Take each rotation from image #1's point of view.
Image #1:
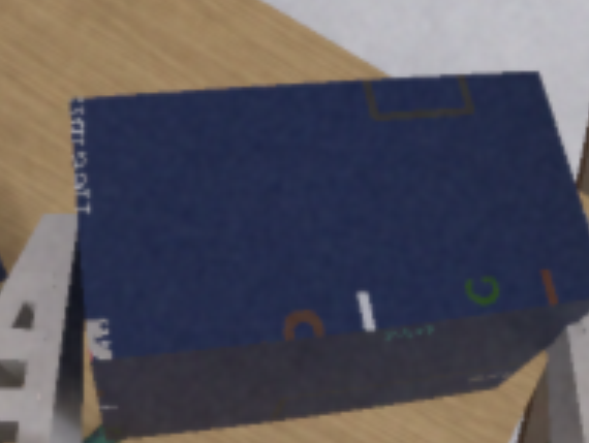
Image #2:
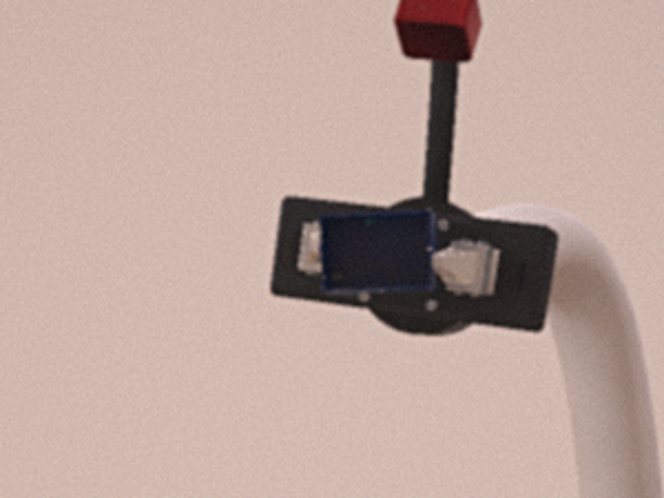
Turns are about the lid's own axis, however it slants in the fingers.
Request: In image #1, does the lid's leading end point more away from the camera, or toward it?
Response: away
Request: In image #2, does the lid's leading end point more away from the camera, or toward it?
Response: toward
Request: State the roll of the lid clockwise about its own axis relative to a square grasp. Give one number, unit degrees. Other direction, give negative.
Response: 10
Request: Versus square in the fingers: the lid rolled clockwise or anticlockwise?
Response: clockwise
